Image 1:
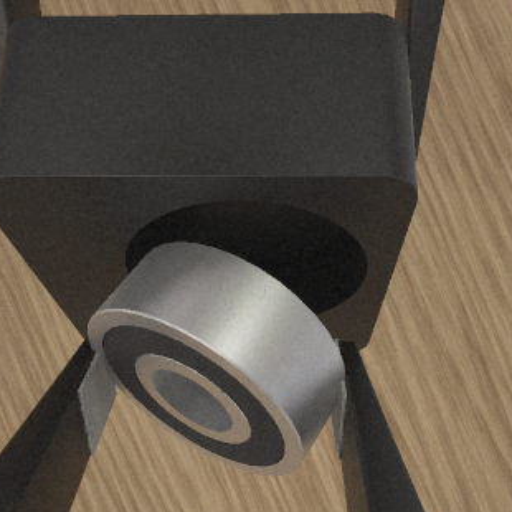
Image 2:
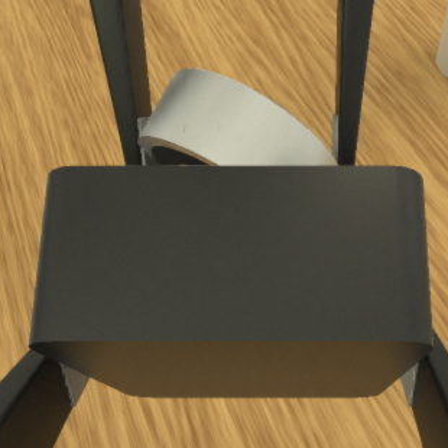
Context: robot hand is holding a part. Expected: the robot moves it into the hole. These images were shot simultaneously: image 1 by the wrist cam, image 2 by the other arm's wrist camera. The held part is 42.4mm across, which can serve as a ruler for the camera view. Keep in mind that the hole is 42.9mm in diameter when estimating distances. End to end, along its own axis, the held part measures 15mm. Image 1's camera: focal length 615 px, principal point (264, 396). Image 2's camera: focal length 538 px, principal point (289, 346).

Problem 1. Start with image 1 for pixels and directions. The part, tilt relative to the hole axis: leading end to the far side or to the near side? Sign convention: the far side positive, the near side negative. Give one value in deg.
10
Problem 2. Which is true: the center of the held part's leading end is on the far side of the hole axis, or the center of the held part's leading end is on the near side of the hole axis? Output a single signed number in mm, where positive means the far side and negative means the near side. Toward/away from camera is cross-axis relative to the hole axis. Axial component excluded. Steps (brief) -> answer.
Image 1: leading end at (238, 336), hole at (246, 273)
Image 2: leading end at (225, 195), hole at (215, 235)
Let g be the gap along the axis, d the offset away from image 1's camera, and s the offset to the right in image 1
s ≈ -1.1 mm
In image 1 it looks 11.1 mm out along the axis: 0.87 g + 0.49 d = 11.1
In image 2 it looks 8.8 mm out along the axis: 0.91 g - 0.4 d - 0.09 s = 8.8
Solving: g = 11.0 mm, d = 3.2 mm
So: 3.2
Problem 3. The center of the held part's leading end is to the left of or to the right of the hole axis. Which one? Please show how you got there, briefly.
Leading end at (238, 336), hole at (246, 273)
Gap along the axis ≈ 11.0 mm
Pushed straight in, it lands at (240, 282)
Its miss has a component of 6.1 px left
Scale that way ≈ 5.49 px/mm
Offset = 6.1 / 5.49 = 1.1 mm
So: Left
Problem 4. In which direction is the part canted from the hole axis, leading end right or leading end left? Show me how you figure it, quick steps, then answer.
Leading end at (238, 336)
10 mm back along its center line: (208, 378)
If it were straight, that would be at (236, 389)
The difference has a component of 28.3 px left
At about 5.79 px/mm, that's 28.3 / 5.79 = 4.9 mm
Its back end leans asin(4.9 / 10) = 29° that way, so its leading end points right
So: Right
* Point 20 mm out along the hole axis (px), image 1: (243, 378)
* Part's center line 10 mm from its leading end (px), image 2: (246, 156)
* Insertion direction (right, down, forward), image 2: [0.00, 0.97, -0.22]
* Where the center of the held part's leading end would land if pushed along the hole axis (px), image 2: (223, 241)
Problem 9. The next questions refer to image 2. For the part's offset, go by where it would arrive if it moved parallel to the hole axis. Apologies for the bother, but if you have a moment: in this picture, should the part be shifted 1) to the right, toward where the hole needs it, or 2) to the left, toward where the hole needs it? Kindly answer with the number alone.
2
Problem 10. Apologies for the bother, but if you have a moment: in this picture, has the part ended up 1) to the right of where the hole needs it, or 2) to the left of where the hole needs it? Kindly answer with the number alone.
1
